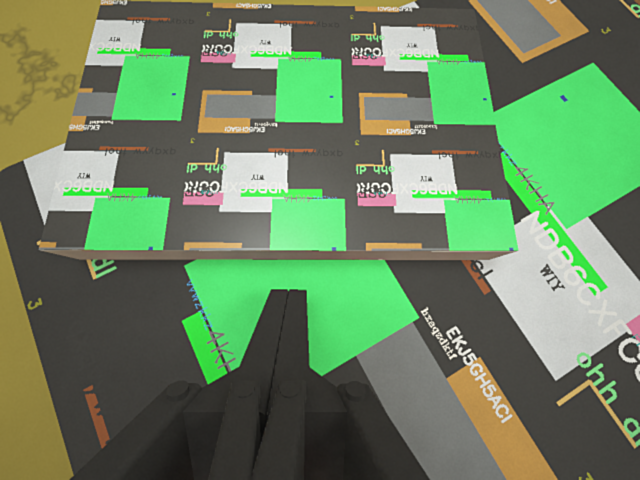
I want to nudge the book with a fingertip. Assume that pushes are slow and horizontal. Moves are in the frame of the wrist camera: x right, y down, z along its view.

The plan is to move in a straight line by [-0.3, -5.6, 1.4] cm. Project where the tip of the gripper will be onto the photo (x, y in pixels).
[286, 186]

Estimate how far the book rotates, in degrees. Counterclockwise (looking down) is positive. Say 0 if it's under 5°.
0

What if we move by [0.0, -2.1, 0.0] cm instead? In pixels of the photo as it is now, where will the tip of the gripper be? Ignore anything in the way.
[288, 263]

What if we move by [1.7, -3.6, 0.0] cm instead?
[329, 227]

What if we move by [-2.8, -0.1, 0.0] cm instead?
[223, 309]

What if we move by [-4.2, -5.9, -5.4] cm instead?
[84, 119]
